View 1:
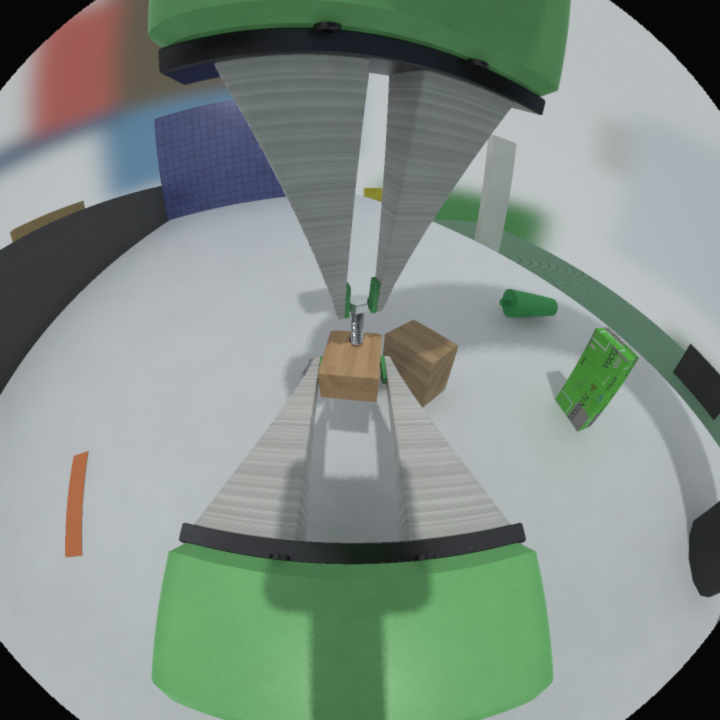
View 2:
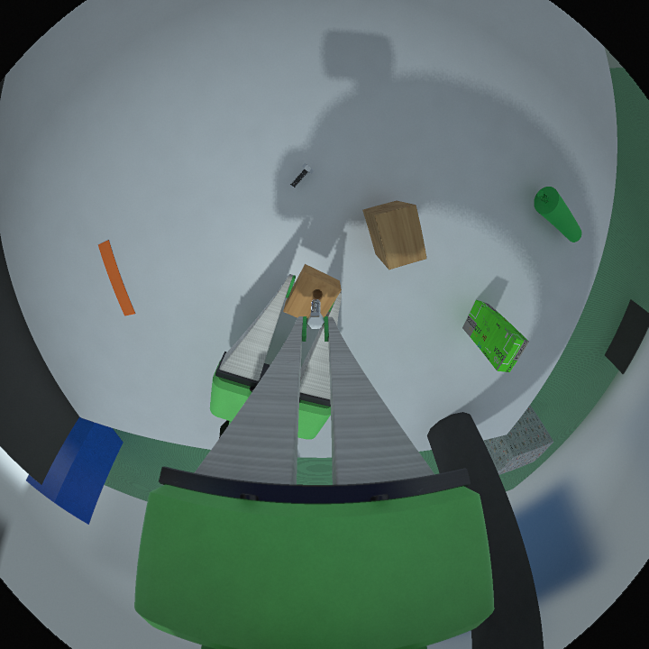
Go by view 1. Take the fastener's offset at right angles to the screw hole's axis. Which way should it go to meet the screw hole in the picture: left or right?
Left
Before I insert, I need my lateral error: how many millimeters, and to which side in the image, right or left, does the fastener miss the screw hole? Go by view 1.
0.7 mm, right
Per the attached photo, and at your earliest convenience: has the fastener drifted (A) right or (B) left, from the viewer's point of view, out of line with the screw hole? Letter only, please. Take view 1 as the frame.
A
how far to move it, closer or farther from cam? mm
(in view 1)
farther, 4.0 mm
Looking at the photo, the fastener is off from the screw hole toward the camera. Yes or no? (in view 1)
Yes
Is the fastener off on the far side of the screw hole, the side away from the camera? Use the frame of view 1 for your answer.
No
